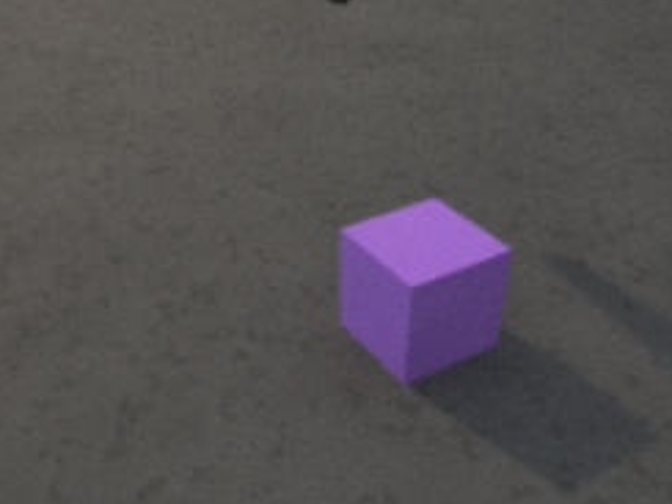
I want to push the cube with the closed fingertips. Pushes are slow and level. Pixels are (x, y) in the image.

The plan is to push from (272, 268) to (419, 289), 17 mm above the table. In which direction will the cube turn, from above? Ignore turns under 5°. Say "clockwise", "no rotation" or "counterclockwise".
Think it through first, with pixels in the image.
In the image, it goes mostly right.
The center of mass is at (420, 288).
The push's line passes through the center of mass.
Pushing right, through the center of mass, slides it with almost no turn.
Answer: no rotation
